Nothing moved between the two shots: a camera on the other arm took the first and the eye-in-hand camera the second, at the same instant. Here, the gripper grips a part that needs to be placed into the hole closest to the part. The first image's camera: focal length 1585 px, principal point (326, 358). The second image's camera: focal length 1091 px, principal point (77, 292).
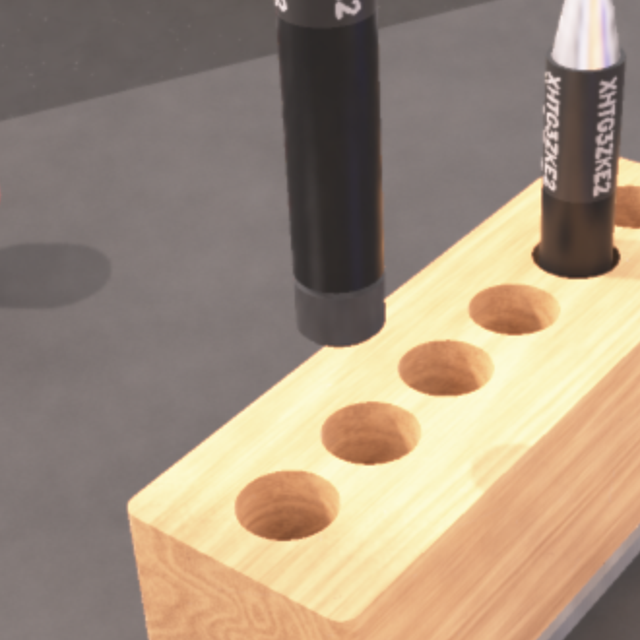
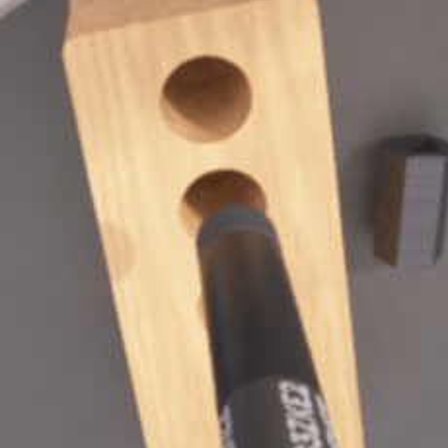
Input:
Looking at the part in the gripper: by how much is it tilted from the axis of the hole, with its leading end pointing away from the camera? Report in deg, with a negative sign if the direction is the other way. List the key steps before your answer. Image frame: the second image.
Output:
Leading end at (235, 239)
50 mm back along its center line: (276, 437)
If it were straight, that would be at (276, 433)
The difference has a component of 3.4 px further from the camera
At about 7.35 px/mm, that's 3.4 / 7.35 = 0.5 mm
Its rear end leans asin(0.5 / 50) = 1° that way, so its leading end points nearer to the camera
Answer: -1
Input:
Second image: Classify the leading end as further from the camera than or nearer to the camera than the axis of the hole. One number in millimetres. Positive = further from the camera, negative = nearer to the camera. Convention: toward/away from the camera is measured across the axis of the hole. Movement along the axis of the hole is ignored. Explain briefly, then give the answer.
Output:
The second image: leading end at (235, 239), hole at (223, 209)
The first image: leading end at (341, 326), hole at (370, 432)
Let g be the gap along the axis, d the offset away from the second image's camera, and s the offset to the right in the second image
s ≈ 1.1 mm
In the second image it looks 4.8 mm out along the axis: 0.41 g + 0.91 d - 0.01 s = 4.8
In the first image it looks 14.9 mm out along the axis: 0.78 g + 0.51 d + 0.37 s = 14.9
Solving: g = 21.4 mm, d = -4.4 mm
Answer: -4.4
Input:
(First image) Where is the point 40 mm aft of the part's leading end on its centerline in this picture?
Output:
(328, 60)
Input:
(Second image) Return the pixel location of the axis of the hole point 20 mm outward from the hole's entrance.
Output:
(233, 262)
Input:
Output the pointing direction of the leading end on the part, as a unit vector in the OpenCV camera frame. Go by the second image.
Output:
[0.04, -0.48, 0.88]
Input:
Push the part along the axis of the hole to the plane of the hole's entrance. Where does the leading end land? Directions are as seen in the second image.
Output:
(224, 184)
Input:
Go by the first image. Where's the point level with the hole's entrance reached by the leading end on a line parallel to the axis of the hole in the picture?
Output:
(347, 446)
